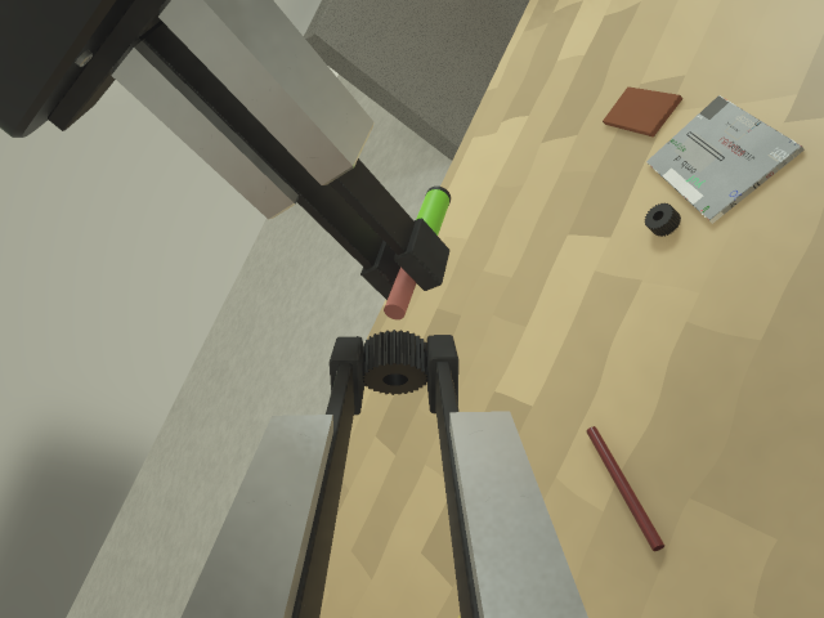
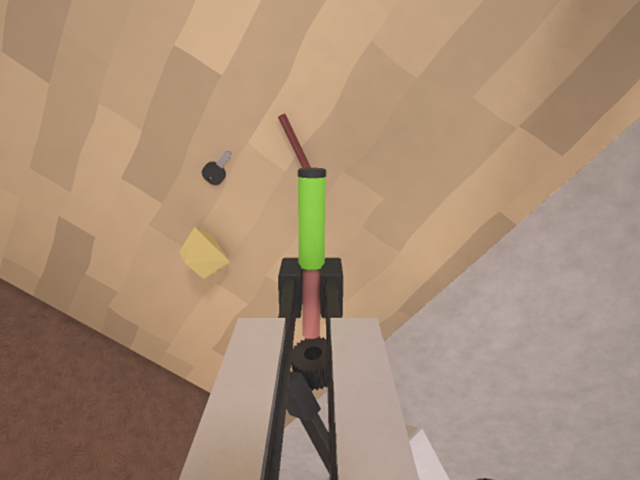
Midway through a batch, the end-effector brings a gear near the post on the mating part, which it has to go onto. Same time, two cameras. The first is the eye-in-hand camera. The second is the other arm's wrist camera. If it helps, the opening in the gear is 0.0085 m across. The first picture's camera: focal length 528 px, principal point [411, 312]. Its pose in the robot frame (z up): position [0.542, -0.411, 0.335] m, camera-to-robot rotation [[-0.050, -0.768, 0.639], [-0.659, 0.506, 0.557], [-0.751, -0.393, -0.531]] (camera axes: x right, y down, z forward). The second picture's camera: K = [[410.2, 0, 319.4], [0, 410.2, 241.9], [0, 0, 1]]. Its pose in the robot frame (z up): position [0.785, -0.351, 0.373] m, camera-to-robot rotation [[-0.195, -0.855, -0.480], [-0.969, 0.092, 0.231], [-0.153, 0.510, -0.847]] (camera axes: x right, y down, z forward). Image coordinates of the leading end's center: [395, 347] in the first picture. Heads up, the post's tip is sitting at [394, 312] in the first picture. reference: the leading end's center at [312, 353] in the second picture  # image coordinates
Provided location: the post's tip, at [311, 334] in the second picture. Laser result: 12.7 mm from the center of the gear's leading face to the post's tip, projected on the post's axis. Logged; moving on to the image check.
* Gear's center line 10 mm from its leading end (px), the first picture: [395, 372]
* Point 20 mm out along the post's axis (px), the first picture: [377, 355]
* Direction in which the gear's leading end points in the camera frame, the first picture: [-0.02, -0.81, 0.58]
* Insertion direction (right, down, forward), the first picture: [0.25, -0.71, 0.65]
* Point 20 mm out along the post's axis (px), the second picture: [311, 373]
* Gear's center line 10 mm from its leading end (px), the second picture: [315, 367]
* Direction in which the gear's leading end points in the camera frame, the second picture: [-0.13, -0.85, -0.52]
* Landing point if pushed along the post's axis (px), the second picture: [313, 328]
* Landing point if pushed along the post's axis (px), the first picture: [404, 321]

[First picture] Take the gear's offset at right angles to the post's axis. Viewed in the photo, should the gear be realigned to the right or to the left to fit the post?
Left

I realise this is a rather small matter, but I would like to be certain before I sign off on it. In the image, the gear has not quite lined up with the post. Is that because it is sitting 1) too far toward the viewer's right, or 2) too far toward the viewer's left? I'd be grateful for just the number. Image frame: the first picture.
1

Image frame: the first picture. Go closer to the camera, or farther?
Closer.

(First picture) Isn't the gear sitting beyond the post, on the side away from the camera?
Yes

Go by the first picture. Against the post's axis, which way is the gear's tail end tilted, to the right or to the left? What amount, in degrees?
17 degrees right
